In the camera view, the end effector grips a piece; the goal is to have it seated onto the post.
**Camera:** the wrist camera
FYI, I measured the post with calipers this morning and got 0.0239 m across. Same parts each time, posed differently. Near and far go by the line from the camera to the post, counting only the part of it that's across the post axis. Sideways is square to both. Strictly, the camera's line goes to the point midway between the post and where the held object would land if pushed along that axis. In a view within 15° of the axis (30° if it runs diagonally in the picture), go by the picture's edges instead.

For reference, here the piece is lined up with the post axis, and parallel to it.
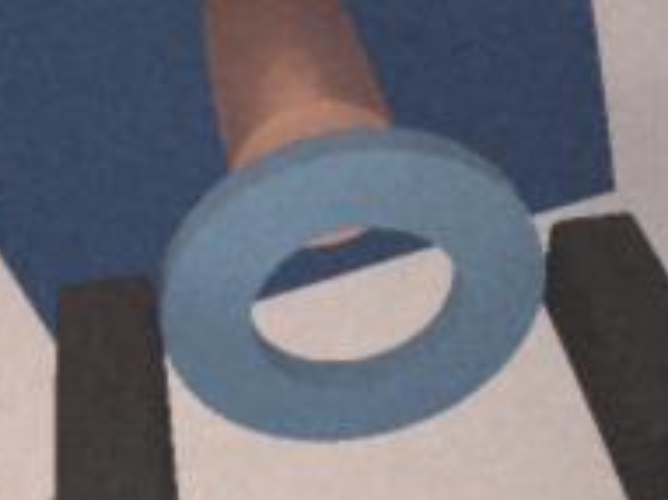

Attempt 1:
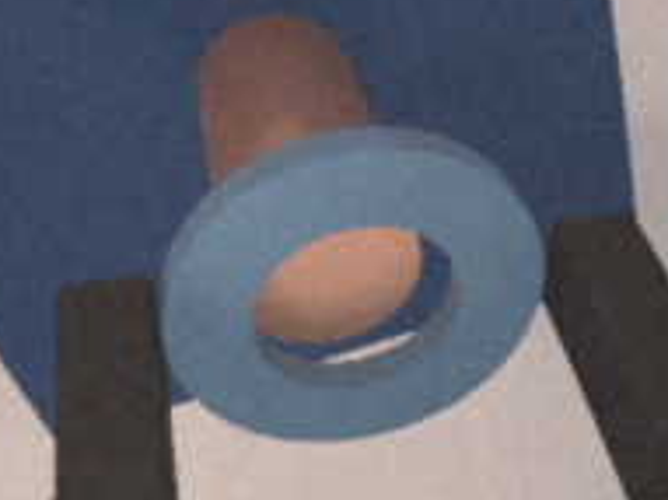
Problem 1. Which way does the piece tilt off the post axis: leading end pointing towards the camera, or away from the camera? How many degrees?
1.7 degrees towards
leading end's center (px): (350, 286)

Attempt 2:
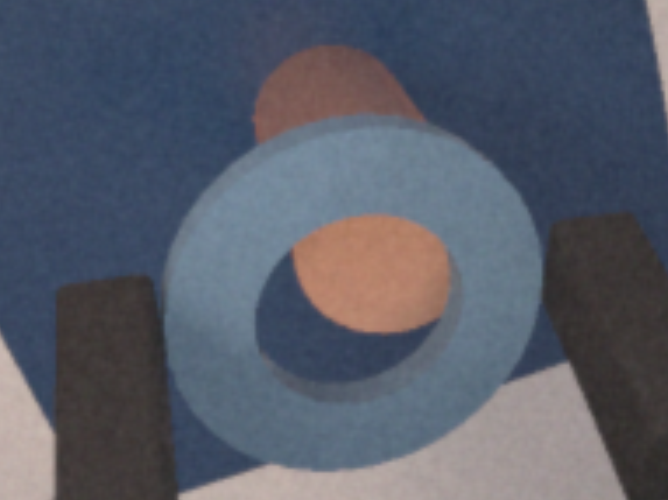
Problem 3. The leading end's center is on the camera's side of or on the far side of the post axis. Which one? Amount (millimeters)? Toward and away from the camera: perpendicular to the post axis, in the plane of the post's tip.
2.6 mm to the far side
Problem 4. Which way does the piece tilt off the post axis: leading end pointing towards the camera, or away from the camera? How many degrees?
2.2 degrees towards
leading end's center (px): (350, 294)

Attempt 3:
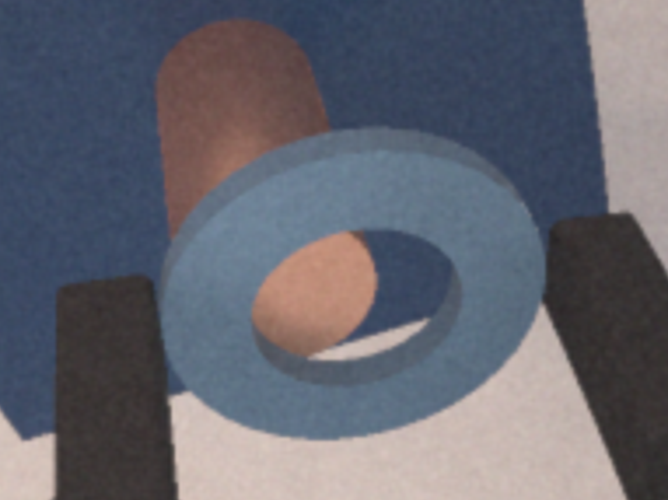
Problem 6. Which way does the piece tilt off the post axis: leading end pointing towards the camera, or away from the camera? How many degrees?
0.0 degrees
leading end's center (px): (350, 286)

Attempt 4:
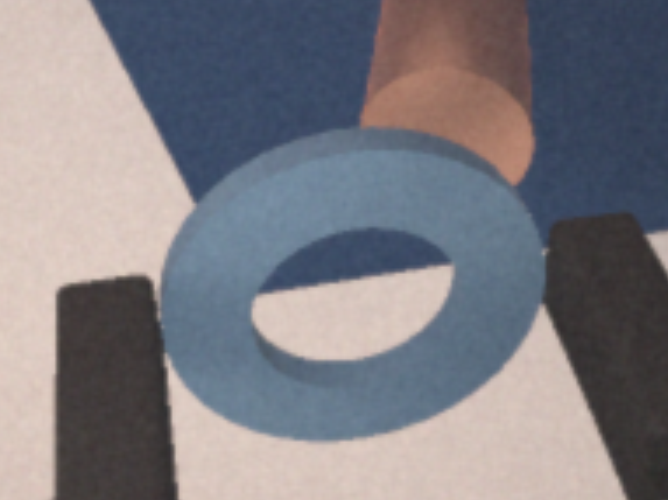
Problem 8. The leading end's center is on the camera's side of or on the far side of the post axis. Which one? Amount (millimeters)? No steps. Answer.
2.5 mm to the far side
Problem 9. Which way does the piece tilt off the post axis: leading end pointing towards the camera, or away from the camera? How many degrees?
2.0 degrees away
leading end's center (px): (350, 286)

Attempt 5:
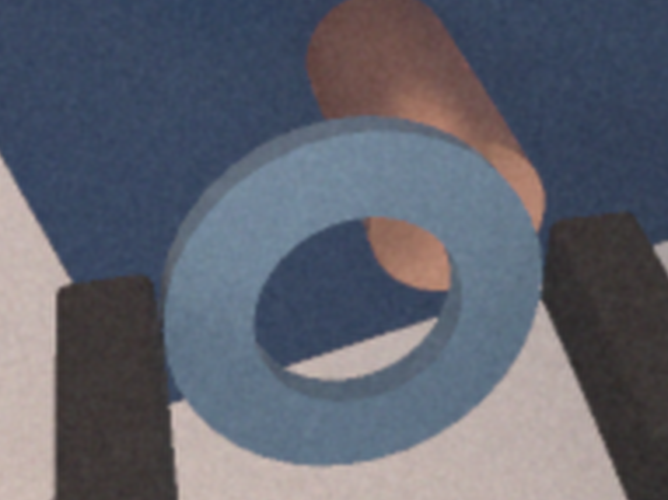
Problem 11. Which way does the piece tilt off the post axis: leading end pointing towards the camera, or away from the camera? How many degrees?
6.3 degrees away
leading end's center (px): (350, 293)

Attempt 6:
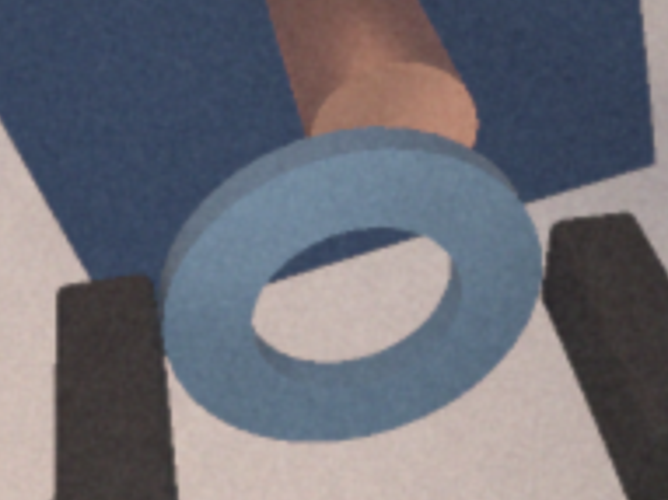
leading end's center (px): (349, 286)

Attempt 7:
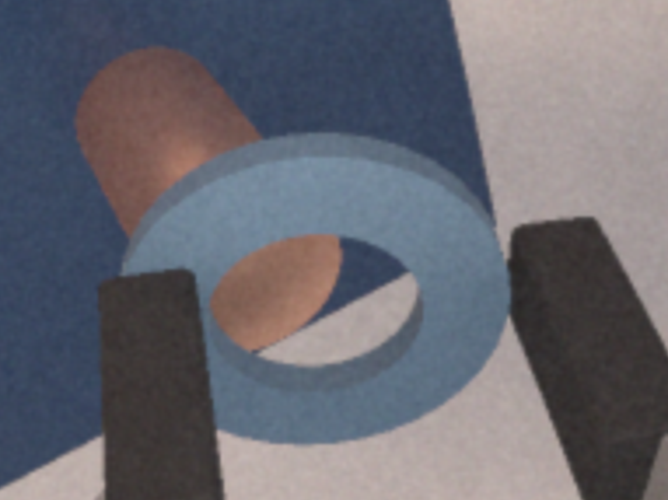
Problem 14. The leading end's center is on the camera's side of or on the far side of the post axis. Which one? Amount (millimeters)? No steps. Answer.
3.2 mm to the camera's side
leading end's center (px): (313, 291)
